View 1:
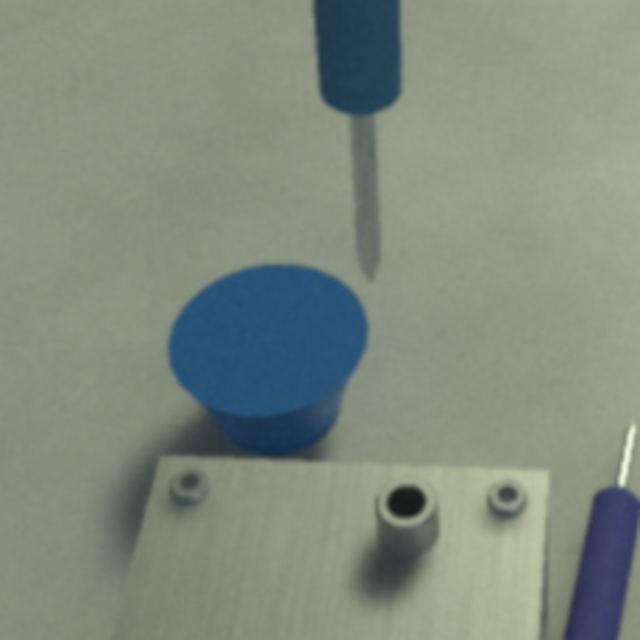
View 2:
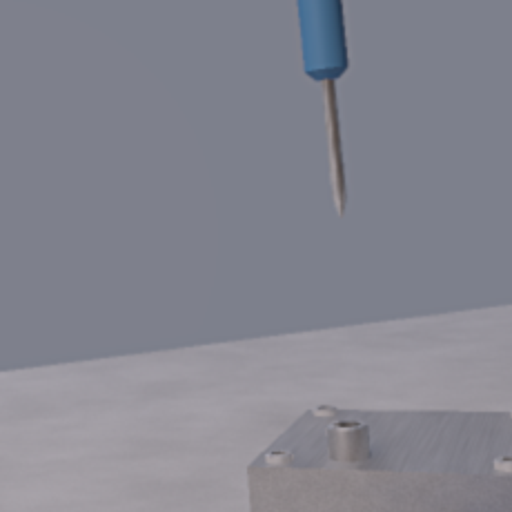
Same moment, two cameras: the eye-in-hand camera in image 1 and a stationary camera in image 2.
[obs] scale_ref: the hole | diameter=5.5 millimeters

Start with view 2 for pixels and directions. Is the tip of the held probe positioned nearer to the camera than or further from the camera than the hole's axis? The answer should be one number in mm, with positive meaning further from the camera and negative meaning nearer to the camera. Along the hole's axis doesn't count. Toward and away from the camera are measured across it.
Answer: -0.8

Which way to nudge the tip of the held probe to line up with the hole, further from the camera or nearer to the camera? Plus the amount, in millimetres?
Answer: 0.8 mm further

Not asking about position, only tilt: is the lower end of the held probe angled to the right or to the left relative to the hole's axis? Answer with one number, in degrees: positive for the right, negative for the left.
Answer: 2

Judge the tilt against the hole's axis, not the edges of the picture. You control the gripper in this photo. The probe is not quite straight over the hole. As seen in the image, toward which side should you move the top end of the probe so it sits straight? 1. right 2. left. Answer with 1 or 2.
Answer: 1

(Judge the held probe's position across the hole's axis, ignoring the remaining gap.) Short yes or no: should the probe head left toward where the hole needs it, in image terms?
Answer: Yes
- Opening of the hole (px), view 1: [406, 501]
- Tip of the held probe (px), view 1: [370, 282]
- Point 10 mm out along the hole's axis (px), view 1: [402, 456]
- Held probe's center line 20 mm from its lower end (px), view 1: [364, 160]
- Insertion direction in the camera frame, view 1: [-0.02, 0.75, 0.66]
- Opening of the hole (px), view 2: [346, 424]
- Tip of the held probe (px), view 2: [341, 218]
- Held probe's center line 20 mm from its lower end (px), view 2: [331, 121]
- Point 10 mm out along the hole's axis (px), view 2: [343, 376]
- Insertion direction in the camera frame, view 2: [0.08, 1.00, 0.05]
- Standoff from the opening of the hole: 43.1 mm
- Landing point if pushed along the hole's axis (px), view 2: [356, 424]
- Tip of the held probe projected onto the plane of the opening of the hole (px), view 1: [392, 498]

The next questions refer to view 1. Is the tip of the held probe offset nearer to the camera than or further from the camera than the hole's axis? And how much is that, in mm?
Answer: 0.8 mm further

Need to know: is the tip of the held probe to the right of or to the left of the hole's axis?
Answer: Left

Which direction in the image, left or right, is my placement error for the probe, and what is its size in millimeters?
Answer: Left, 1.9 mm

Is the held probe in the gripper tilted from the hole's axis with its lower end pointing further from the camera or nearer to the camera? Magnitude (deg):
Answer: 1 degree further

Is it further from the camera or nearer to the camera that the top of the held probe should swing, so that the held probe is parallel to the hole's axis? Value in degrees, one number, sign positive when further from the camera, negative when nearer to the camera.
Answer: 1
